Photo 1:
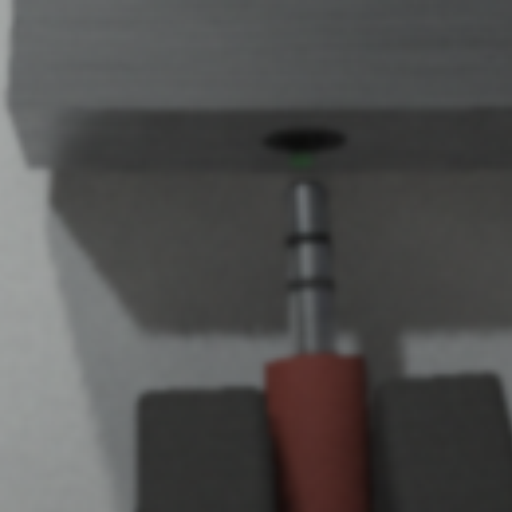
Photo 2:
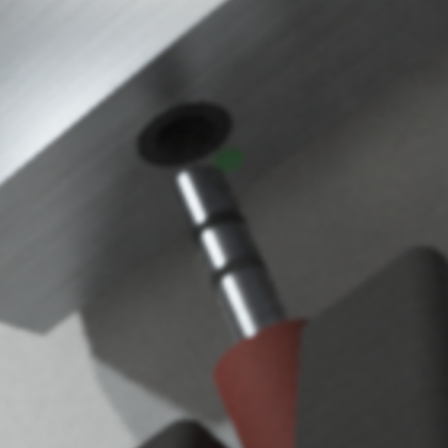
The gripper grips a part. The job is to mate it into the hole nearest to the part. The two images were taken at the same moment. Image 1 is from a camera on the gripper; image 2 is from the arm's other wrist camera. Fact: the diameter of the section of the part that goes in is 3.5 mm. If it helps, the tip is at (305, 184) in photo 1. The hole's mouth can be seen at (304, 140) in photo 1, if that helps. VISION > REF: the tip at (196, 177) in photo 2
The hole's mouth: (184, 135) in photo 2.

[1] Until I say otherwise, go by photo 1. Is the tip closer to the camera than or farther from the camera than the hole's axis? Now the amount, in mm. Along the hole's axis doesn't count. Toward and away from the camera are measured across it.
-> 0 mm
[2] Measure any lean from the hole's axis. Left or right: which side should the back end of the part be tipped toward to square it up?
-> Left
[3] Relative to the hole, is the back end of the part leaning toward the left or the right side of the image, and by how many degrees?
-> Toward the right side, 3 degrees
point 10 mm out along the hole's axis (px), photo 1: (305, 264)
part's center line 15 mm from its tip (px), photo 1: (315, 375)
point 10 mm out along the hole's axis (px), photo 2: (229, 257)
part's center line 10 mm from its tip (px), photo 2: (250, 301)
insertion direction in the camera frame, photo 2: [-0.34, -0.83, 0.43]
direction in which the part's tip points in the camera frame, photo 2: [-0.39, -0.81, 0.44]
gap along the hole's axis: 4 mm
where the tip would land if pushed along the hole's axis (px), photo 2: (180, 132)
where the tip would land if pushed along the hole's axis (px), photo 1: (305, 138)
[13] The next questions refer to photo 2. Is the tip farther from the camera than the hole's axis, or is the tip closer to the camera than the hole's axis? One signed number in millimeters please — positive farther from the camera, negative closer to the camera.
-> 0
